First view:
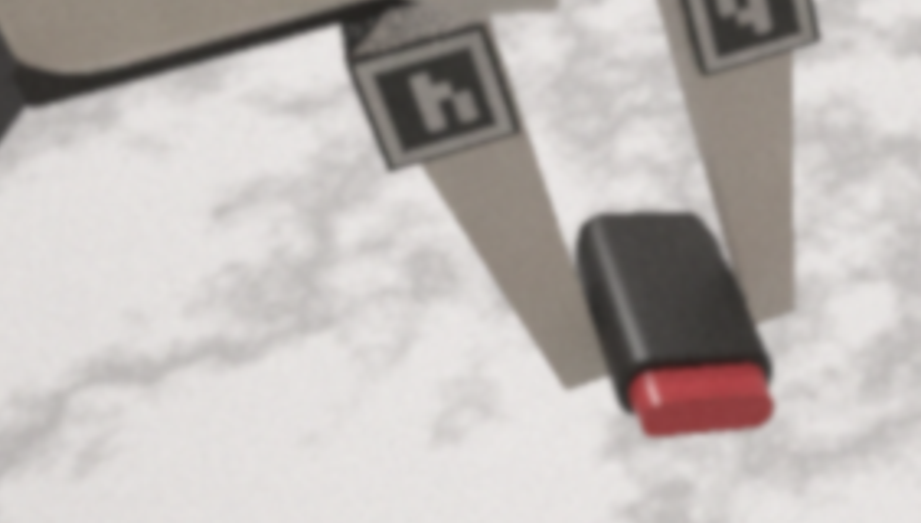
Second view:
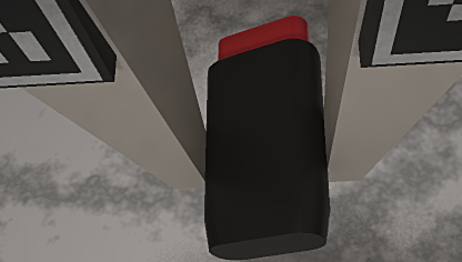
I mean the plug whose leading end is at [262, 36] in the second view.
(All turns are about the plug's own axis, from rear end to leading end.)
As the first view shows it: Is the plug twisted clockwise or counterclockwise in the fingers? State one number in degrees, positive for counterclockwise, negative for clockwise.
-20.0
